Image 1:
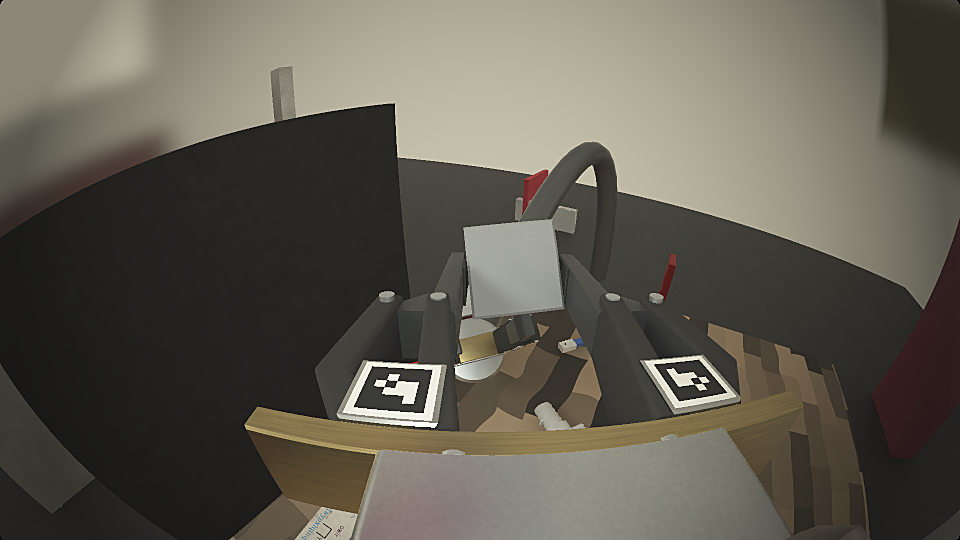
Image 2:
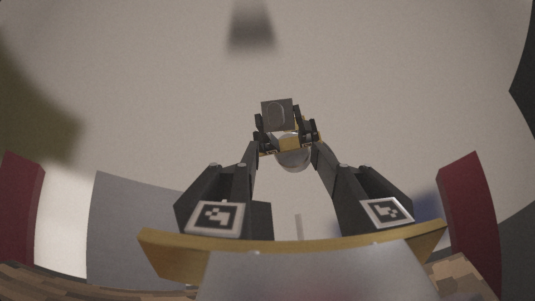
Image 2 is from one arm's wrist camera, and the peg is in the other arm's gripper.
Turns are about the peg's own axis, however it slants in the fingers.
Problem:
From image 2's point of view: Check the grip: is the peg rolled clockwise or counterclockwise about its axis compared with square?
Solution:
Clockwise

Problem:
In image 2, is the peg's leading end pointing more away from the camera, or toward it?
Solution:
Toward

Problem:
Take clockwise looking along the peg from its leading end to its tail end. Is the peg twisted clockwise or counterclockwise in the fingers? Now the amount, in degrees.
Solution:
Clockwise, 7°
